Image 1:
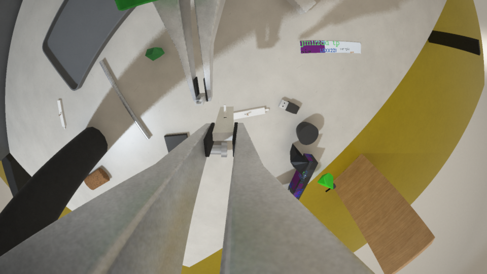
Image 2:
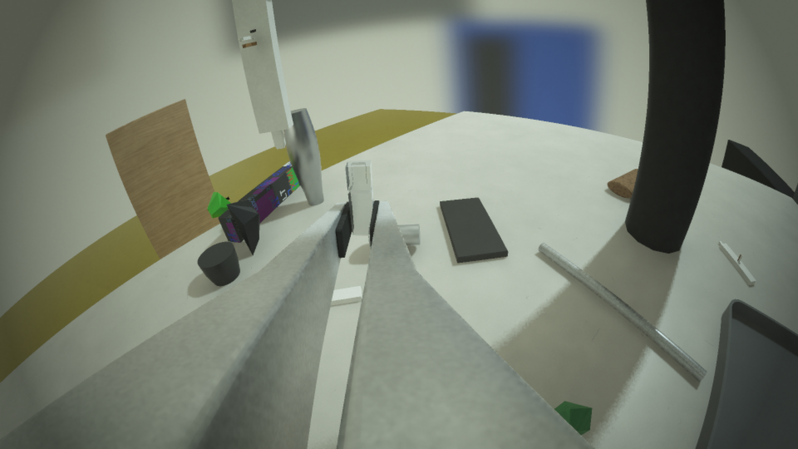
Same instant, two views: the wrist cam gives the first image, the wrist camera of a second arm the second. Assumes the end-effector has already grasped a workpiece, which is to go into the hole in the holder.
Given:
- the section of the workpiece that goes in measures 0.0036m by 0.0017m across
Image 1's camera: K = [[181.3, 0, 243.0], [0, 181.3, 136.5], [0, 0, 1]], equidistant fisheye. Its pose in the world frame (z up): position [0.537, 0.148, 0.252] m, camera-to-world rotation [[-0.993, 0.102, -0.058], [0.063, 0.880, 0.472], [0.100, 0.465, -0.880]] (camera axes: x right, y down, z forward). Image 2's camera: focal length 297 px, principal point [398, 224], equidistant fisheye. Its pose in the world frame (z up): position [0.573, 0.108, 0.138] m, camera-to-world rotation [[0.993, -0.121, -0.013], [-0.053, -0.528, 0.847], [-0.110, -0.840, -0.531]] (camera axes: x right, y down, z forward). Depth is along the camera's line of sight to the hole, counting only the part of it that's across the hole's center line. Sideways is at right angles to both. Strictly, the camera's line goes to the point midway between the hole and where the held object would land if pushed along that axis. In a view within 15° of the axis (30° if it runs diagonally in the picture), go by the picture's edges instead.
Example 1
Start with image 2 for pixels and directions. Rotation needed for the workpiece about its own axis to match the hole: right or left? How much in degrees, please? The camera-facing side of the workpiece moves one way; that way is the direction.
Hard to tell from this view: somewhere between 4° left and 36° right. I'd look again from closer, or from another side.
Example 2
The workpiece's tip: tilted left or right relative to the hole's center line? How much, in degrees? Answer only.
Right, 4°
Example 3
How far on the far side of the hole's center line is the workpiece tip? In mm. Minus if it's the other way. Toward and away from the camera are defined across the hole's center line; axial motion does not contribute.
10
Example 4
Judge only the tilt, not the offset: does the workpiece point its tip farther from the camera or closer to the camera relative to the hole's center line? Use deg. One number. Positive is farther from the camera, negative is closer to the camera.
5
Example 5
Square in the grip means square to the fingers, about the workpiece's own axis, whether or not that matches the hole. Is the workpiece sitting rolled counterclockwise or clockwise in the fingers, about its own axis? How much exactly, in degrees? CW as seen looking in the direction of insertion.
Can't tell exactly from this view: somewhere between 28° clockwise and 13° counterclockwise. I'd look again from closer, or from another side.
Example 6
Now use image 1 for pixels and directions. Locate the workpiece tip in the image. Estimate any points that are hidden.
[227, 107]
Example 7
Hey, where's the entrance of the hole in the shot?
[198, 102]
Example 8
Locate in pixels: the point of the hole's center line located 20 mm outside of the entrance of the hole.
[192, 110]
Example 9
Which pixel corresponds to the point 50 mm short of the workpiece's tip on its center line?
[224, 128]
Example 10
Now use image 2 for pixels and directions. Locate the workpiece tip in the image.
[281, 148]
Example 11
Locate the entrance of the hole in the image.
[358, 163]
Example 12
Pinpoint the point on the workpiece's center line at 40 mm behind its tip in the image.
[254, 18]
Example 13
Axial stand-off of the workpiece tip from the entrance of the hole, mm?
5 mm
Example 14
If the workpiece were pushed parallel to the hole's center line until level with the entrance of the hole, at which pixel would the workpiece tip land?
[283, 164]
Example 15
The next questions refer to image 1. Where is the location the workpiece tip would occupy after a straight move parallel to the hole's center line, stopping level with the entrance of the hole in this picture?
[227, 105]
